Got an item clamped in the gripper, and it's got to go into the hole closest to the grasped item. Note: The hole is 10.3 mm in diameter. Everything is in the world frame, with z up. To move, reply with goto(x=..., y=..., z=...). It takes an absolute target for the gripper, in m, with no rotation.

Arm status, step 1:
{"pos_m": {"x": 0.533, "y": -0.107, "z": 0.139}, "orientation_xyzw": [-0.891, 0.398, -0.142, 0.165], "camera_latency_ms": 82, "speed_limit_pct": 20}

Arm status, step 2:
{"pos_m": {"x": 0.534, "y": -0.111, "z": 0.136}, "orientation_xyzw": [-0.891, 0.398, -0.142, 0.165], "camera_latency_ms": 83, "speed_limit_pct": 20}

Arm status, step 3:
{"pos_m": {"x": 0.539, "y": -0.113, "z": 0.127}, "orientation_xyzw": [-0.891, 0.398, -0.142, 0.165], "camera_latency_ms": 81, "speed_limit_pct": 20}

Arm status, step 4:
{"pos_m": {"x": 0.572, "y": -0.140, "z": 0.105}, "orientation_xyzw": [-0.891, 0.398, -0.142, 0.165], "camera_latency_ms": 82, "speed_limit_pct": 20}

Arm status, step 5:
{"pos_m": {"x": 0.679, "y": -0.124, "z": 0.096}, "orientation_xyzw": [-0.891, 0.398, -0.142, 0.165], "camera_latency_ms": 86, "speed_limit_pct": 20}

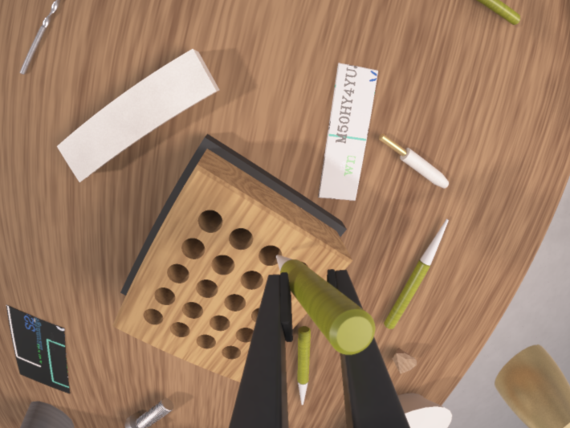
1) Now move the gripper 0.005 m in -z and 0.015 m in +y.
goto(x=0.679, y=-0.109, z=0.091)

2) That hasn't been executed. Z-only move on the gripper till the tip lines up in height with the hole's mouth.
goto(x=0.679, y=-0.124, z=0.090)
